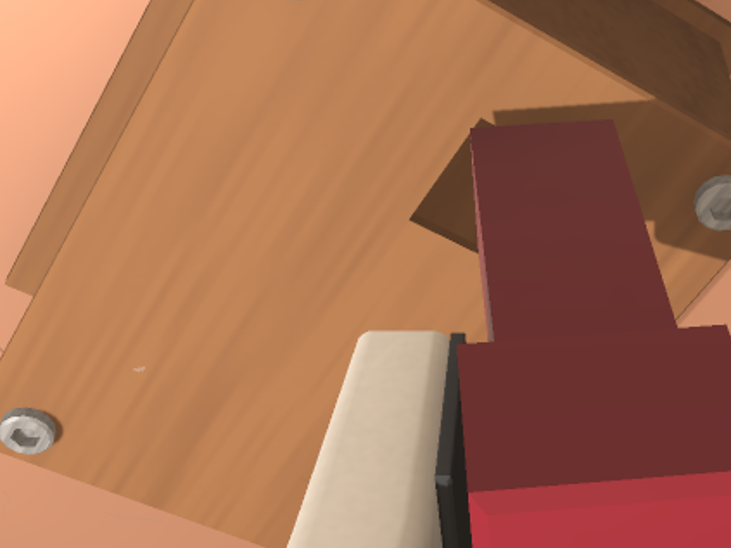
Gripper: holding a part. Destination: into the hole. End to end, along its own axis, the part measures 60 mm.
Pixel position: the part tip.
(544, 188)

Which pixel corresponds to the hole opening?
(503, 200)

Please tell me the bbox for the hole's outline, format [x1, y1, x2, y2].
[408, 117, 598, 276]

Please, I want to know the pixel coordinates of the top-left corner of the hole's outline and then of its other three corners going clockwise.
(480, 117), (598, 181), (524, 276), (408, 220)

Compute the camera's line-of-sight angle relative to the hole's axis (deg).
35

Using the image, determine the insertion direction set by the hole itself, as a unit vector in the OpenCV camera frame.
[-0.09, -0.71, 0.70]

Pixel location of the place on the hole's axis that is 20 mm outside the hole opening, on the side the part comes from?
(513, 333)

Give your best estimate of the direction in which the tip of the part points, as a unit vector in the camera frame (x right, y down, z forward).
[-0.12, -0.58, 0.81]

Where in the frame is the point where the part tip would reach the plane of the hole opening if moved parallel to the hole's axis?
(541, 163)

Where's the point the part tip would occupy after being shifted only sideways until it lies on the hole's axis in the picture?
(505, 226)

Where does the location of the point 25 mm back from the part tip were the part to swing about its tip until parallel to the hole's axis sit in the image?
(563, 364)

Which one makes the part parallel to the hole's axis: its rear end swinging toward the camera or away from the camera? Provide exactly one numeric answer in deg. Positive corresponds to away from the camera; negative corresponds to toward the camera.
9

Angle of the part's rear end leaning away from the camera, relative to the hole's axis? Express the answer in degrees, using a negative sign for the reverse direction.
-9

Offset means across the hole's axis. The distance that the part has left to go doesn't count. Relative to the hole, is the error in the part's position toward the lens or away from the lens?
Toward the lens

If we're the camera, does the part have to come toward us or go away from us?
away from us

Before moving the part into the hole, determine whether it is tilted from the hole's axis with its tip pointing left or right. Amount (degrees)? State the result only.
2° left

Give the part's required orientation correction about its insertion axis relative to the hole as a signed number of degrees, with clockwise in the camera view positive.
35°

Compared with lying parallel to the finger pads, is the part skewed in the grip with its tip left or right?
left

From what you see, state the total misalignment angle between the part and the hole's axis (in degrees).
10
